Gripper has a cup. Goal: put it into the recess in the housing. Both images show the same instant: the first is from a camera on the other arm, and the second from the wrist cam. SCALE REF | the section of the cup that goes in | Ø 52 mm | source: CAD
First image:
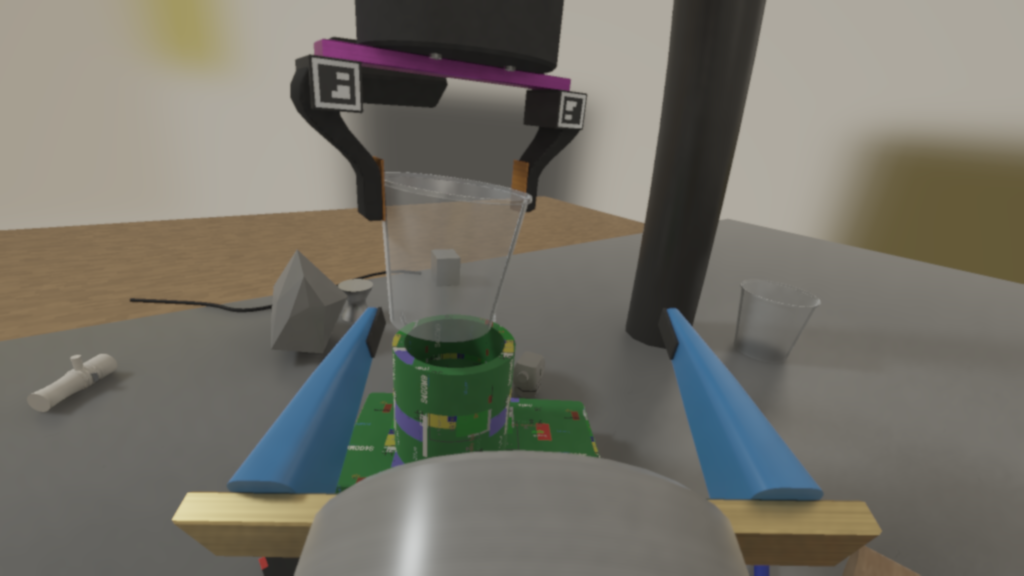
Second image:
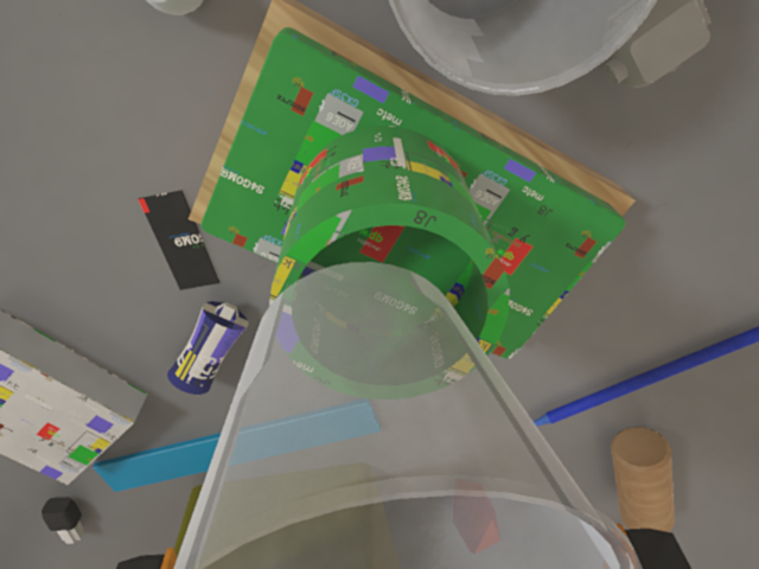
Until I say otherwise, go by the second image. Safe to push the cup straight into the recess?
No. Swing the cup's tail end 5° to the left, pivoting on its leading end. Move the cup 8.6 mm to the right. Then slide it straight in.
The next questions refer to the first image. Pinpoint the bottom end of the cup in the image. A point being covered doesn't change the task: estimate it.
(441, 319)
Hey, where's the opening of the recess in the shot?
(455, 340)
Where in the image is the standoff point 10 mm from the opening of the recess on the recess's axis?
(455, 324)
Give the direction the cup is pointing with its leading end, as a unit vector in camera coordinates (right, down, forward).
[-0.15, 0.94, 0.32]
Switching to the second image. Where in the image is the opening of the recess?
(390, 313)
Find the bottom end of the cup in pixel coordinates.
(359, 350)
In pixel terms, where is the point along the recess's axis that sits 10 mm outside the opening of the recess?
(391, 335)
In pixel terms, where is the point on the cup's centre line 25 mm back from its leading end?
(369, 424)
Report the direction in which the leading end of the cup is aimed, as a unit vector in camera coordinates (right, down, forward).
[-0.11, -0.53, 0.84]
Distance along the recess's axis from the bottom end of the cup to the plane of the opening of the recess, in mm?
15.0 mm
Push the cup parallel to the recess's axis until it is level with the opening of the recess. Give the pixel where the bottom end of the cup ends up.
(359, 315)
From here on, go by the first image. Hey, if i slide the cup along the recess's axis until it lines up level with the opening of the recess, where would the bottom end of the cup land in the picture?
(441, 344)
